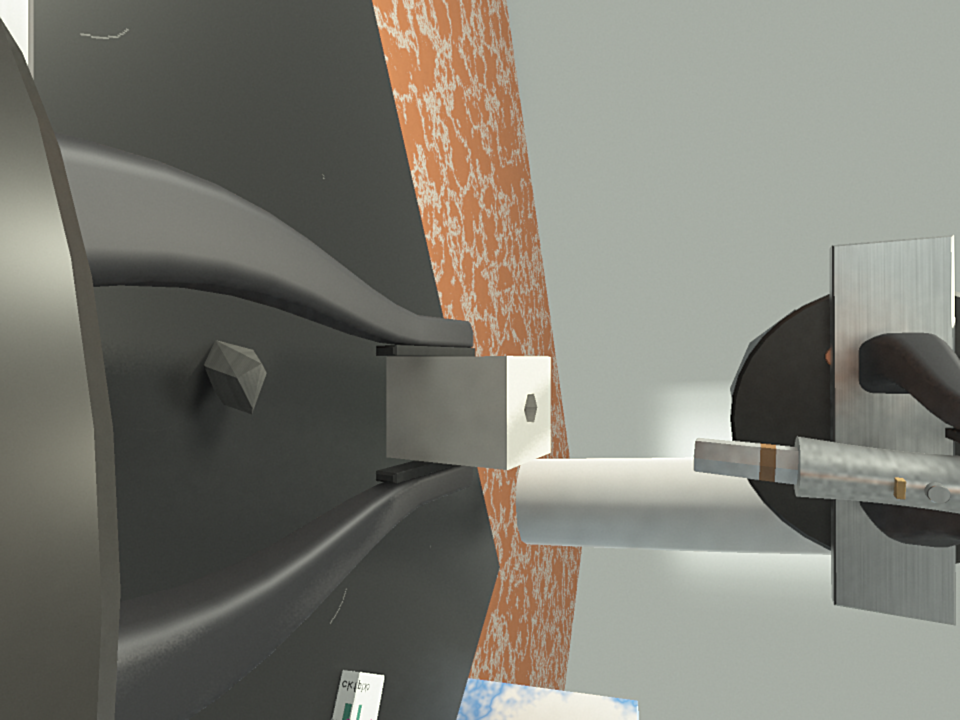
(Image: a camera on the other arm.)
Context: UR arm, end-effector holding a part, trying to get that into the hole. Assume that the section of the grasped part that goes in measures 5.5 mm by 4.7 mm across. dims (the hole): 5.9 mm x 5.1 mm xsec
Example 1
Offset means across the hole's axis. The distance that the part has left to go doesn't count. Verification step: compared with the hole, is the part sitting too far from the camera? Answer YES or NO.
YES

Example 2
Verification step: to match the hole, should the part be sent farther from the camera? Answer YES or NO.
NO

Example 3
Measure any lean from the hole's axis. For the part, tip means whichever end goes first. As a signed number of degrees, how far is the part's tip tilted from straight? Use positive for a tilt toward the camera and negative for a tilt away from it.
+2°

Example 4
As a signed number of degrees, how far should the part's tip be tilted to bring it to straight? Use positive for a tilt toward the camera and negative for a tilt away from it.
-2°

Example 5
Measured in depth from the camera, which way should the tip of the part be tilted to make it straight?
Away from the camera

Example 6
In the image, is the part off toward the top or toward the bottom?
Bottom

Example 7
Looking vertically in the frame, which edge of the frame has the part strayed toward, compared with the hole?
The bottom edge

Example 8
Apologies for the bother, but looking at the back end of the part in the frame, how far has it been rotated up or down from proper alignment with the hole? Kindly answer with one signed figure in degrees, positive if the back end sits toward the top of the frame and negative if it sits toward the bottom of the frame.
-2°

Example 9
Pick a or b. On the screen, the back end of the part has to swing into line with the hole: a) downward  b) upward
b

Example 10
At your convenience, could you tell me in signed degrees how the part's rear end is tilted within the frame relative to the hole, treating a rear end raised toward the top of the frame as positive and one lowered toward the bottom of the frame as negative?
-2°
